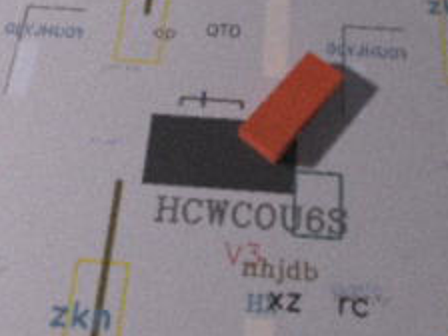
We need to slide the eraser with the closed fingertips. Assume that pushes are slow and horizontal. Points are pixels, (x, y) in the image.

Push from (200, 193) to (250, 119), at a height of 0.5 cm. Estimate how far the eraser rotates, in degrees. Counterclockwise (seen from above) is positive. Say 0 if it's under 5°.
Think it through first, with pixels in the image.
In the image, it goes mostly up.
The center of mass is at (291, 105).
The push's line passes left of the center of mass.
Pushing up, left of the center of mass, turns it clockwise.
Answer: -13
